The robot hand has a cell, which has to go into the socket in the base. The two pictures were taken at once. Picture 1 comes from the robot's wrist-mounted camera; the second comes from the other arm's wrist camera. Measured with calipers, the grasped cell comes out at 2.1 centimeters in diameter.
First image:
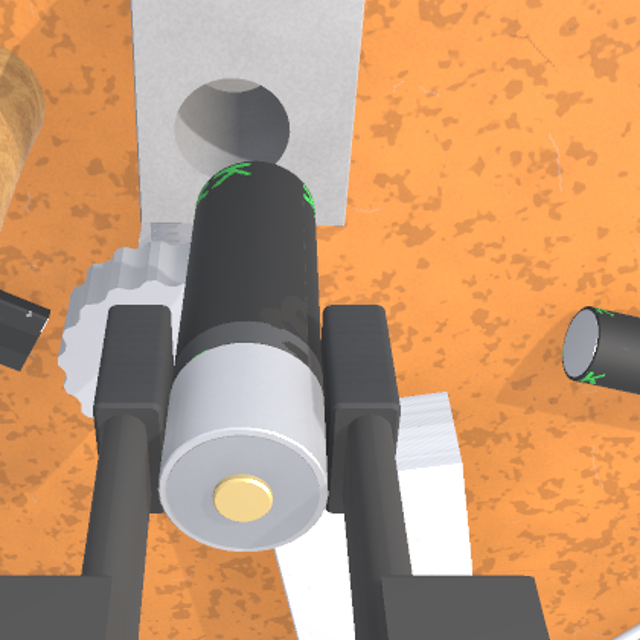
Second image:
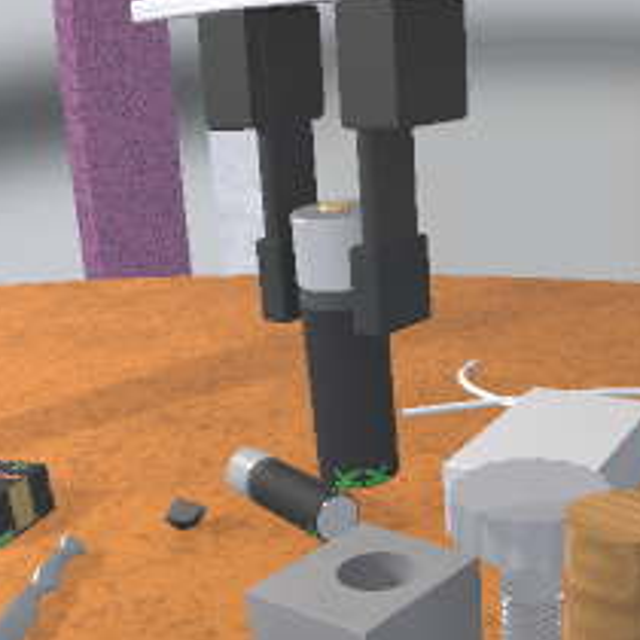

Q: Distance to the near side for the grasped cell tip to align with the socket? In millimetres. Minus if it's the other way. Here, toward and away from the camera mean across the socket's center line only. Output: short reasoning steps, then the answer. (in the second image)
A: The second image: leading end at (359, 471), socket at (377, 570)
The first image: leading end at (255, 214), socket at (232, 131)
Let g be the gap along the axis, d the offset away from the second image's camera, and s the offset to the right in the second image
s ≈ -2.6 mm
In the second image it looks 26.4 mm out along the axis: 0.89 g + 0.46 d = 26.4
In the first image it looks 4.4 mm across the axis (right is positive): 0.67 d - 0.74 s = 4.4
Solving: g = 27.8 mm, d = 3.7 mm
=> 3.7
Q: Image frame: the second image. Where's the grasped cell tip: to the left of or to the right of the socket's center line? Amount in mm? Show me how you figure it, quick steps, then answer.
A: Leading end at (359, 471), socket at (377, 570)
Gap along the axis ≈ 27.9 mm
Pushed straight in, it lands at (367, 565)
Its miss has a component of 9.8 px left
Scale that way ≈ 3.7 px/mm
Offset = 9.8 / 3.7 = 2.6 mm
=> 2.6 mm left
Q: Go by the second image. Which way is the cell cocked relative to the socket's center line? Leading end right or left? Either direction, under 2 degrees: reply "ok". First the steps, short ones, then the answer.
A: Leading end at (359, 471)
50 mm back along its center line: (342, 288)
If it were straight, that would be at (345, 284)
The difference has a component of 4.0 px left
At about 4.12 px/mm, that's 4.0 / 4.12 = 1.0 mm
Its back end leans asin(1.0 / 50) = 1° that way, so its leading end points right
=> ok
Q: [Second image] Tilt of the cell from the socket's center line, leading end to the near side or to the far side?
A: far side
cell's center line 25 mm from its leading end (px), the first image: (251, 293)
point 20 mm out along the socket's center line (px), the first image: (231, 185)
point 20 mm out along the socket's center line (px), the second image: (372, 503)
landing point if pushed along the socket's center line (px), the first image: (254, 135)
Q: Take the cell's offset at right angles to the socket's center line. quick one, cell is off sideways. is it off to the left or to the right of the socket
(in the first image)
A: to the right
